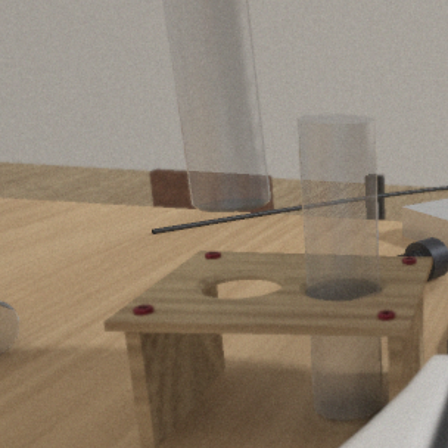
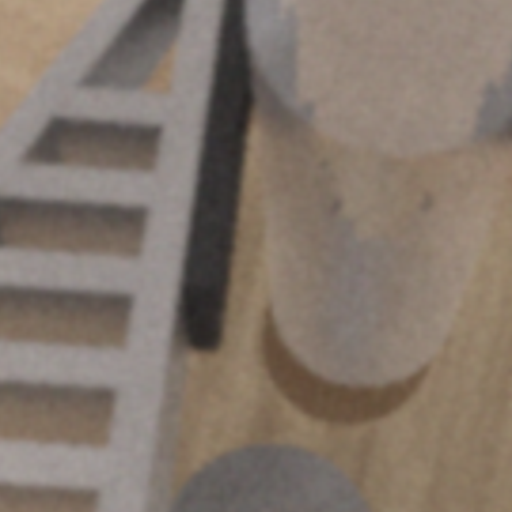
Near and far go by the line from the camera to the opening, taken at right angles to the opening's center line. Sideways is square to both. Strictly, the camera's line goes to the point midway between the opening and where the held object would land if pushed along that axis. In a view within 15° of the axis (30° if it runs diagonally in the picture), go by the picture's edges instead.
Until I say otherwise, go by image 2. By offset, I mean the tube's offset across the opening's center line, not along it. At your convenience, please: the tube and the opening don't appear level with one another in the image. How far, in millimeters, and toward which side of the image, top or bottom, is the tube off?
Toward the top, 0.7 mm
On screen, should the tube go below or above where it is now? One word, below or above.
below
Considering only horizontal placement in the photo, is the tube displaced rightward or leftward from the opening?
It's displaced rightward.
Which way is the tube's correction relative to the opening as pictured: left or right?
Left
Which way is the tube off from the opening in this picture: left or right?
right
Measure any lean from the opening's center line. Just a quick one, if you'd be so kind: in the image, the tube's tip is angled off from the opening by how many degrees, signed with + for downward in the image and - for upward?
+2°
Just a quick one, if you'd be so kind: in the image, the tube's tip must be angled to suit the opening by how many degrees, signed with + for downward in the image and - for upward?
-2°
